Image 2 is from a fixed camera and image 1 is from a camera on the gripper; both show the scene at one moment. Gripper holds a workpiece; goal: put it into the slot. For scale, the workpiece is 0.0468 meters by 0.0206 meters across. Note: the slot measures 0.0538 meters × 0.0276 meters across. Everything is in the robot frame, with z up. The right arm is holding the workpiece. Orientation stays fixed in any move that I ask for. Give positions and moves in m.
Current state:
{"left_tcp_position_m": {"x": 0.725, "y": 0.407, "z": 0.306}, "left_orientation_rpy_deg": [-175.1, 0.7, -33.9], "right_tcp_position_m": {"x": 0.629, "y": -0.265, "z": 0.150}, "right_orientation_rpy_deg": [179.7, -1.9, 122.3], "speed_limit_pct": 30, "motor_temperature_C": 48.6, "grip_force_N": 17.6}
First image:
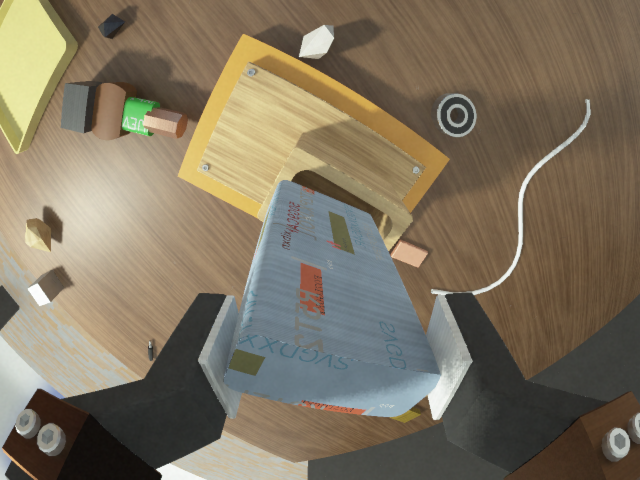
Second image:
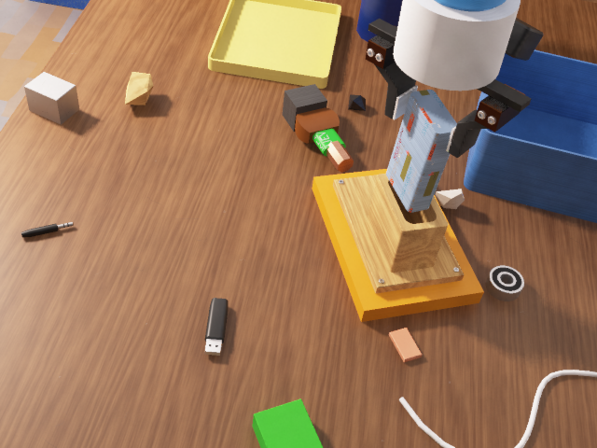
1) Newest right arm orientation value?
[179.7, -1.9, 122.3]
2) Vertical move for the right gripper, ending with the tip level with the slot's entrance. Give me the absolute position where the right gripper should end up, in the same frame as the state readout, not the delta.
{"x": 0.629, "y": -0.265, "z": 0.147}
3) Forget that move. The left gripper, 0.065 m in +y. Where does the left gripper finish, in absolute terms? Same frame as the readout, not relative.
{"x": 0.725, "y": 0.472, "z": 0.306}
